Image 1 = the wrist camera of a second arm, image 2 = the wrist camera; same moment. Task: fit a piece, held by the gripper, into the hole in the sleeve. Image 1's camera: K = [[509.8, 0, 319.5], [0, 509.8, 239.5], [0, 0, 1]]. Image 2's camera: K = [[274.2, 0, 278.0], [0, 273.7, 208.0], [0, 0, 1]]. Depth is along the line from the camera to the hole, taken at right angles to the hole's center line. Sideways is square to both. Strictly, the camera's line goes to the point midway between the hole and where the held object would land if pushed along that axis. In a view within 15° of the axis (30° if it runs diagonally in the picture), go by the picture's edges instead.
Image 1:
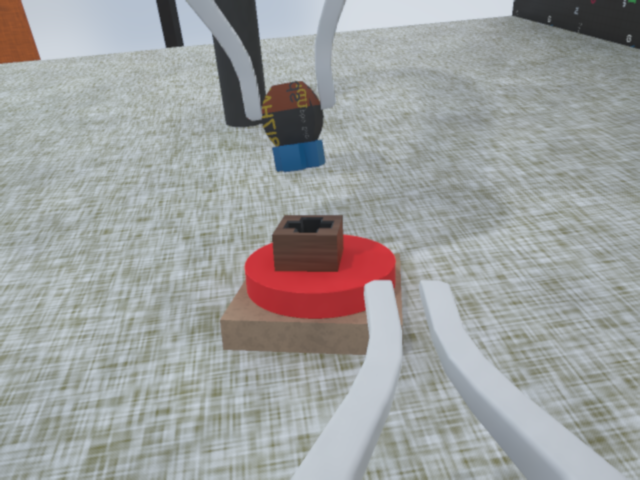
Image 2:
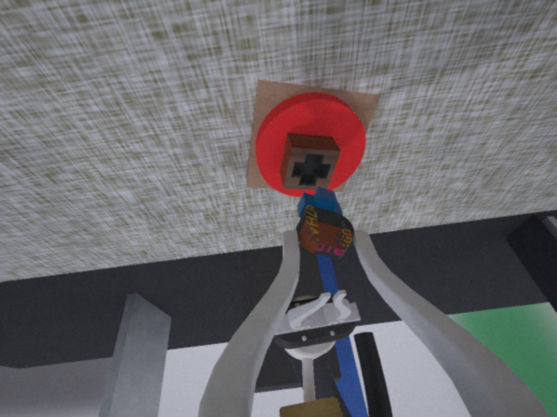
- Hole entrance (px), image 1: [308, 224]
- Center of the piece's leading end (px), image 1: [301, 168]
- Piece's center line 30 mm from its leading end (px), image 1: [290, 102]
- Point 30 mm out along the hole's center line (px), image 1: [305, 164]
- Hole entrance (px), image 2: [311, 170]
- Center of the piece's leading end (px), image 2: [317, 203]
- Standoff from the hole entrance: 28.8 mm
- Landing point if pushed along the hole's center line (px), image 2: [307, 174]
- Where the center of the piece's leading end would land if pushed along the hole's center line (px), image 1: [304, 226]
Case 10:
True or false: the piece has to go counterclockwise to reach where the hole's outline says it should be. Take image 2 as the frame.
True.
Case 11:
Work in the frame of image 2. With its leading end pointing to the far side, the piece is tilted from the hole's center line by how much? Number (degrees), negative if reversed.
9
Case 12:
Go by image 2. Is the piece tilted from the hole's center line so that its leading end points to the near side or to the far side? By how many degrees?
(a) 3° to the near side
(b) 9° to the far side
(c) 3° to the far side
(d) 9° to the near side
b
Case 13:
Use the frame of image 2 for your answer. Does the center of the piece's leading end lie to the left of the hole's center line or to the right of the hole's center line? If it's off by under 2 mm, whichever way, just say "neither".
Left
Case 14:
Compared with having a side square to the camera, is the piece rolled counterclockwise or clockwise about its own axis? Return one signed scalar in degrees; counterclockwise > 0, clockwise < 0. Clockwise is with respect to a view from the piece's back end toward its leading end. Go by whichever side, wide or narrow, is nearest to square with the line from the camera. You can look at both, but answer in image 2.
-34
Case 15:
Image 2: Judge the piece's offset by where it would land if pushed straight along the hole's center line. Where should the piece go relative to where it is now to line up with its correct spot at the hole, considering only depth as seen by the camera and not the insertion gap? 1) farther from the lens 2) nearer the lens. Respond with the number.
2
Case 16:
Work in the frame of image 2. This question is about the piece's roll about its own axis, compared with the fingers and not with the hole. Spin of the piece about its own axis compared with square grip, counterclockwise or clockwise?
Clockwise
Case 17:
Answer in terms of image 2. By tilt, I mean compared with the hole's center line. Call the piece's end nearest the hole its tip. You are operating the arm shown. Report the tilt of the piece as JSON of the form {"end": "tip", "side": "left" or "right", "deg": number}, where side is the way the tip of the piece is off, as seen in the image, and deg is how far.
{"end": "tip", "side": "right", "deg": 4}
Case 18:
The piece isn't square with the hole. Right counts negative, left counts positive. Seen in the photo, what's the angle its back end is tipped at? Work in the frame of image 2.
4°
